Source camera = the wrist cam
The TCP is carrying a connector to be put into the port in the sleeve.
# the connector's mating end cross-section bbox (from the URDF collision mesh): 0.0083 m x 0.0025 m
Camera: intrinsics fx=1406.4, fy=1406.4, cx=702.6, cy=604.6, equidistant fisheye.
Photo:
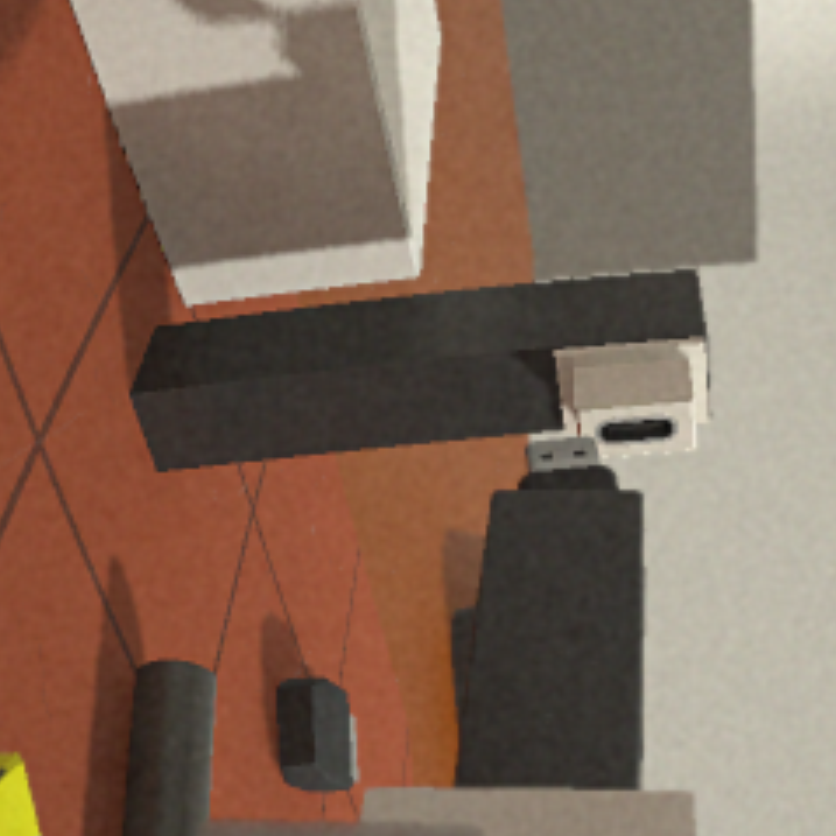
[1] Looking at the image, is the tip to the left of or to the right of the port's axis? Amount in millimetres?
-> 8.8 mm left

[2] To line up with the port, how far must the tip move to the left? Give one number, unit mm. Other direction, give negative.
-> -8.8

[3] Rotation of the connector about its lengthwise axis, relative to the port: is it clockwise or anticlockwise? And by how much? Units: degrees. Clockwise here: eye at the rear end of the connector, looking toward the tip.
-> 4° clockwise

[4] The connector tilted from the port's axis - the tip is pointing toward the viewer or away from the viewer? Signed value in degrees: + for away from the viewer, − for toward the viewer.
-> 0

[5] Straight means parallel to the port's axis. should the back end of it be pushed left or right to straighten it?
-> left

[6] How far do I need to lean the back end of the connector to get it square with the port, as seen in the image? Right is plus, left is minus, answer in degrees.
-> -6°

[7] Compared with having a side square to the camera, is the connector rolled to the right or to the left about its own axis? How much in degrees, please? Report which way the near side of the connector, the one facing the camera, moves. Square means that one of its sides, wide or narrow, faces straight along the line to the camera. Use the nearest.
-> 5° right

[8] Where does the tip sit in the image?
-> (560, 445)

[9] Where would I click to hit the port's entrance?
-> (636, 430)

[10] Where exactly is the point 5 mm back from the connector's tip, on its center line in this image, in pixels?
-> (565, 473)

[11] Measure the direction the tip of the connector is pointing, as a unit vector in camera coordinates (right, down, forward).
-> [-0.18, -0.70, 0.70]

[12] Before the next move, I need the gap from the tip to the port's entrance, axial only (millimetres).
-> 1.9

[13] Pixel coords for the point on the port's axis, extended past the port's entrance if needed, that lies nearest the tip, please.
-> (637, 440)

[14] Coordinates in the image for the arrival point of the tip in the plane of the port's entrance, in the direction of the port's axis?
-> (560, 435)
